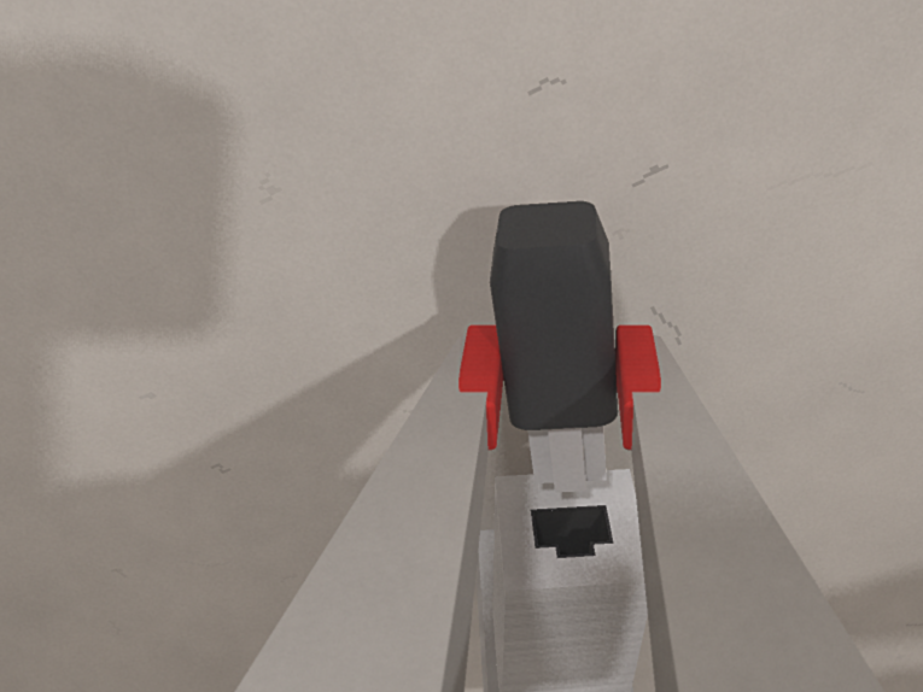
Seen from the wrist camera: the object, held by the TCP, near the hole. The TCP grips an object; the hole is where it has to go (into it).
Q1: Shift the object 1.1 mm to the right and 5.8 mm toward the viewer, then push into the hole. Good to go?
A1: Not yet. Tilt the object's tail end 8 degrees to the right and 4 degrees toward the viewer, pivoting on its leading end. Twist it 7 degrees anticlockwise, as seen from its tail end. Then make that move, and slide it straight in.
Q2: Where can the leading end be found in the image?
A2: (570, 468)
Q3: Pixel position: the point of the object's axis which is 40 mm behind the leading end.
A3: (550, 263)
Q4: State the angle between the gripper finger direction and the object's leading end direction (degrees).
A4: 81 degrees
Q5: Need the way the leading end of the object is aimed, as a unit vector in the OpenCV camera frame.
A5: [0.08, 0.79, 0.61]
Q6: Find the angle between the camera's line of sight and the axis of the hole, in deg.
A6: 37 degrees
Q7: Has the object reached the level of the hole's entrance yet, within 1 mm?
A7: no
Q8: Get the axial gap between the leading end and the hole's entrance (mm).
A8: 7.8 mm
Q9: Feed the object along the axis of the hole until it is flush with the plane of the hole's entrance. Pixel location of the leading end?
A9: (567, 498)
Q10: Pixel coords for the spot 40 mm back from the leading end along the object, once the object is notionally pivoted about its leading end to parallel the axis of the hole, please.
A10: (589, 276)
